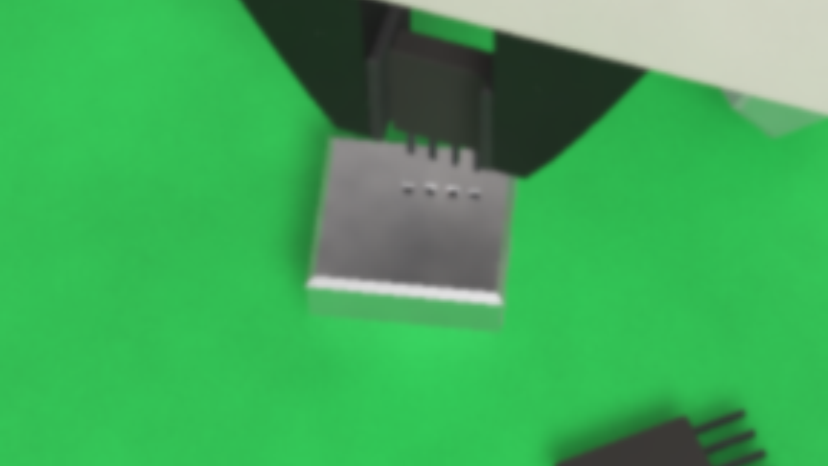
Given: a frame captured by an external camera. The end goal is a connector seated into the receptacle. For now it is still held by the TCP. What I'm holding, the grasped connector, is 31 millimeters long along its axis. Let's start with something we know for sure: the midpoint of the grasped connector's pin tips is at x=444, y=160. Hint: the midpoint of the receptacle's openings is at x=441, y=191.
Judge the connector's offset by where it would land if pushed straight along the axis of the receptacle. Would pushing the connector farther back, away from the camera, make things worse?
Yes

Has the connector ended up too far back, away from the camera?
Yes

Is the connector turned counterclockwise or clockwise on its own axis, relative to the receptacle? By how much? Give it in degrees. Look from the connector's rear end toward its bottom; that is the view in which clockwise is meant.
Clockwise, 12°

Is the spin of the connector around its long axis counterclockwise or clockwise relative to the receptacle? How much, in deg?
Clockwise, 12°
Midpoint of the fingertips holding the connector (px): x=445, y=116
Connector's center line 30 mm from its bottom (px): x=443, y=53
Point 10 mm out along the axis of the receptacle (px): x=440, y=158
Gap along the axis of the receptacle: 7 mm
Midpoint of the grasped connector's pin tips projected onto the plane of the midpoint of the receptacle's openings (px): x=444, y=183
